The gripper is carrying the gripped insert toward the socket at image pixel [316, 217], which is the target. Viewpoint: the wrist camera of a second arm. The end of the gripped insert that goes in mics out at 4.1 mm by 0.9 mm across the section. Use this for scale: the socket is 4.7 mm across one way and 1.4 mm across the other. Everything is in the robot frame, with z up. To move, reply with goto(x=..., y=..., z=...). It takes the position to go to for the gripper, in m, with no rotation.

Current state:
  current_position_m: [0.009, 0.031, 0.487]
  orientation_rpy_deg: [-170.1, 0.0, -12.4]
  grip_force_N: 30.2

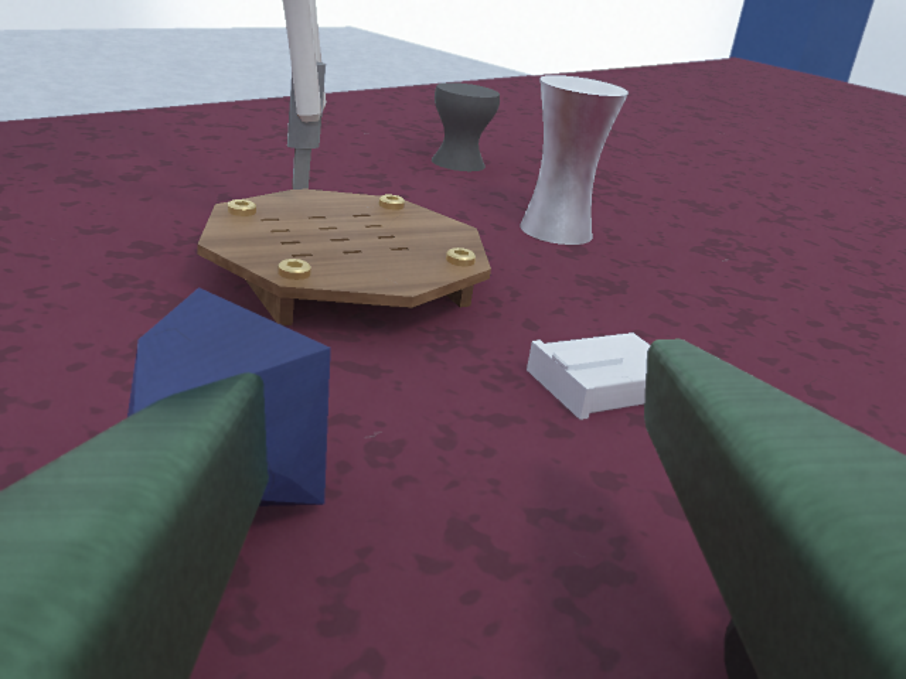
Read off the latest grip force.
30.2 N
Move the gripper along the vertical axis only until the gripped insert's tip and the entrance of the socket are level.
goto(x=0.009, y=0.031, z=0.483)
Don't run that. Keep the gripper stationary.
goto(x=0.009, y=0.031, z=0.487)
